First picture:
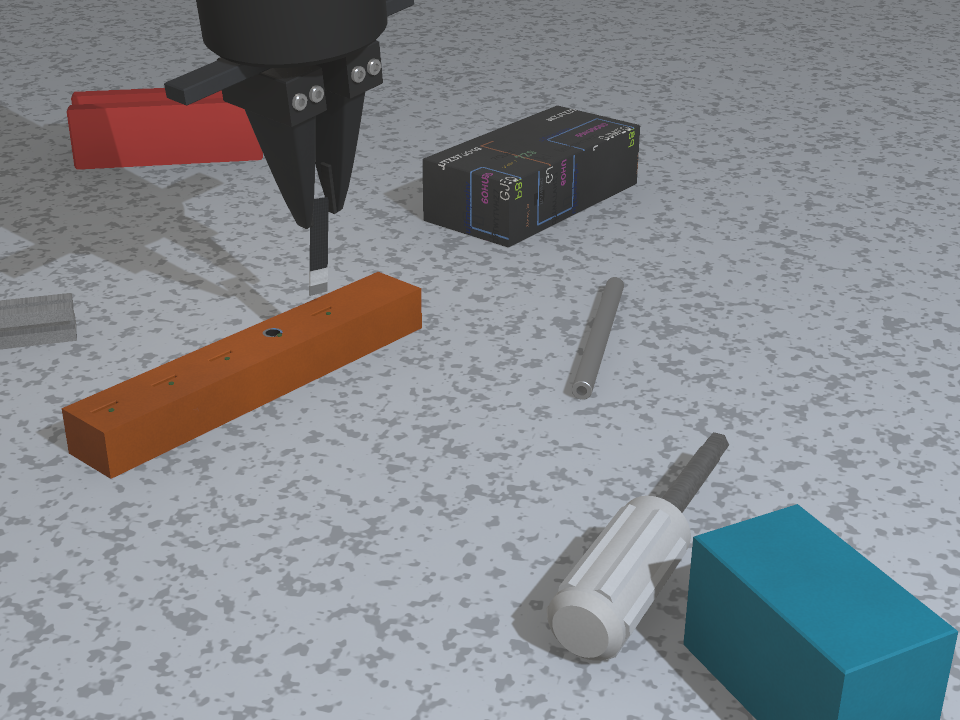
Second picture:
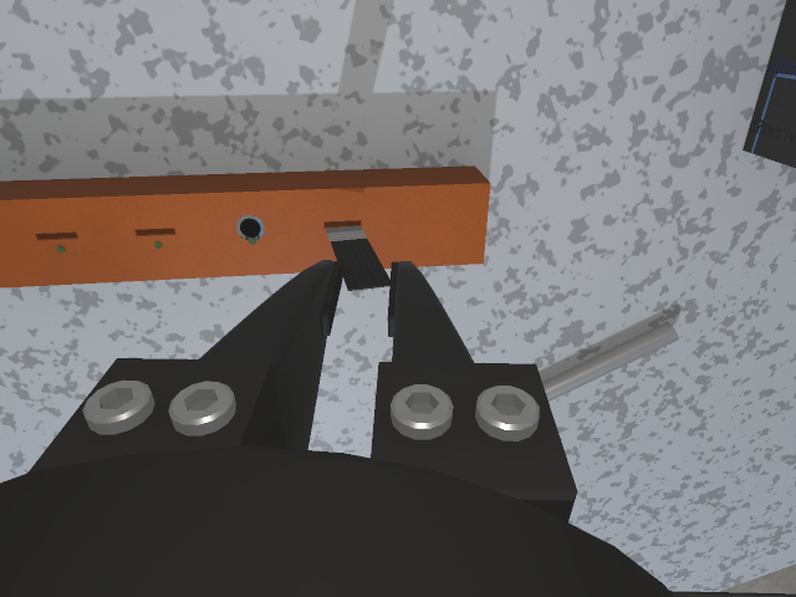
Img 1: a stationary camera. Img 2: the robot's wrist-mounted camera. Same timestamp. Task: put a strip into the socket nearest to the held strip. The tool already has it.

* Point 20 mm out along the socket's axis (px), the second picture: (343, 253)
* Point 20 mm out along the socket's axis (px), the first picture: (319, 265)
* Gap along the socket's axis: 7.2 mm
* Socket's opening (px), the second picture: (342, 224)
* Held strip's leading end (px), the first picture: (318, 293)
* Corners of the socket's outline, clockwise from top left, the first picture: (310, 314), (329, 306), (332, 307), (313, 315)
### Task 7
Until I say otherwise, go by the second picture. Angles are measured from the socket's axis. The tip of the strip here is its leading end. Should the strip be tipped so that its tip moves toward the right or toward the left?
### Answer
Its tip should move toward the right.
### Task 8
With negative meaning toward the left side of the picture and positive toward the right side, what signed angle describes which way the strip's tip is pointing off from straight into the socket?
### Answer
-8°
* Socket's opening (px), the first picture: (321, 311)
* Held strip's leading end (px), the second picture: (343, 228)
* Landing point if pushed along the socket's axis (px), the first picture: (319, 309)
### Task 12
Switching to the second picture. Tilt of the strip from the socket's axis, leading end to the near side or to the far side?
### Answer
Far side
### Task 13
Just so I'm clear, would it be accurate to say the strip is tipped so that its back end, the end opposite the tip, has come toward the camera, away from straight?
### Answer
Yes
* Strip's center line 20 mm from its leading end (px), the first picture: (318, 244)
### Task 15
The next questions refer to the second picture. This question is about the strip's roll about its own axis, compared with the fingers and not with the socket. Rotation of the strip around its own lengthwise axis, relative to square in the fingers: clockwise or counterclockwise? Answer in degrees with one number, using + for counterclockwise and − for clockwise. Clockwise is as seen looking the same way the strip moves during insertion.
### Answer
1
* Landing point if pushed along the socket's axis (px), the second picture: (342, 218)
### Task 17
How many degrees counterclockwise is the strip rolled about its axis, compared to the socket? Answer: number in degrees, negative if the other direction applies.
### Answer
0
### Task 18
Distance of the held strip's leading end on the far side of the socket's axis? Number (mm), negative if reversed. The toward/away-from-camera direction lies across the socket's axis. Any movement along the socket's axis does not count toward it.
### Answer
-1.6
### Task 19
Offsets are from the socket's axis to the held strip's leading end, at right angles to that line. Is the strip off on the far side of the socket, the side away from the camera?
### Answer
No
